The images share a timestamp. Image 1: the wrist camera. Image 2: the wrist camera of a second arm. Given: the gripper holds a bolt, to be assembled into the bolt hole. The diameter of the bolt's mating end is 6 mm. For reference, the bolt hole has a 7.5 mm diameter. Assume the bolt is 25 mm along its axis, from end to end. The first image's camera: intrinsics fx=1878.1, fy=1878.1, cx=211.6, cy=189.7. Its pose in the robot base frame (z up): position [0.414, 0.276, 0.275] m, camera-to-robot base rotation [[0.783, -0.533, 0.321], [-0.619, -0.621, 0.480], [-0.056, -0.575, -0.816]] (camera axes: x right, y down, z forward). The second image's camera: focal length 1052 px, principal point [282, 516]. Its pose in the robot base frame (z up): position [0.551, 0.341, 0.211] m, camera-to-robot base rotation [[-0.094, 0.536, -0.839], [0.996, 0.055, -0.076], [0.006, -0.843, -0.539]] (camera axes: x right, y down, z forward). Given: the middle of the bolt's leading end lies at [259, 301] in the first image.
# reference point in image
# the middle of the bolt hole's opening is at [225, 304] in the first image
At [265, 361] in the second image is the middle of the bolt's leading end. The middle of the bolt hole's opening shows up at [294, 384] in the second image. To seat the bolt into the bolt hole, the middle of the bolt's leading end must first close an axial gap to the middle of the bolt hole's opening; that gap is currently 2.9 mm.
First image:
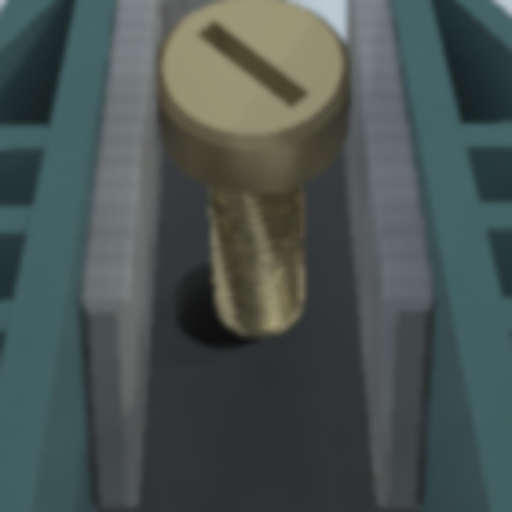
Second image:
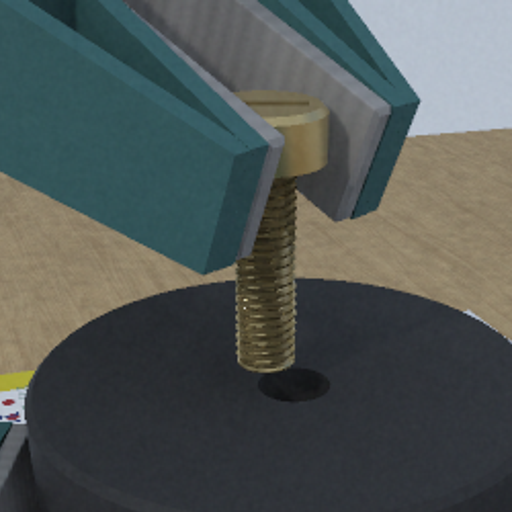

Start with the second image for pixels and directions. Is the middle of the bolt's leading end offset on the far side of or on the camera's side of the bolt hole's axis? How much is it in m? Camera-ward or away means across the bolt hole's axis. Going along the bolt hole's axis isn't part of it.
0.001 m to the camera's side
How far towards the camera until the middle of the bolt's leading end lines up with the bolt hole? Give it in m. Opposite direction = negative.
-0.001
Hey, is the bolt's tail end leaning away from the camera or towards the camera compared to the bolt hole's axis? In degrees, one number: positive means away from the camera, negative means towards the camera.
+1
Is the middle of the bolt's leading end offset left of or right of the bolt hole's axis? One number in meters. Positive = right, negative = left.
-0.003
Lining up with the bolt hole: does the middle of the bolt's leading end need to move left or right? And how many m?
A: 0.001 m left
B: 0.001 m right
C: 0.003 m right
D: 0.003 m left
C
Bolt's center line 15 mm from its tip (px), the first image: [255, 168]
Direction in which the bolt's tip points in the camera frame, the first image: [0.04, 0.59, 0.81]
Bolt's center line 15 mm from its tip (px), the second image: [265, 215]
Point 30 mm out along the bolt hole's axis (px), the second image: [296, 78]
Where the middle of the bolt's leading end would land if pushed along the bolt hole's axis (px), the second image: [266, 386]
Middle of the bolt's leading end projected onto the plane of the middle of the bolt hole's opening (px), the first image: [259, 324]
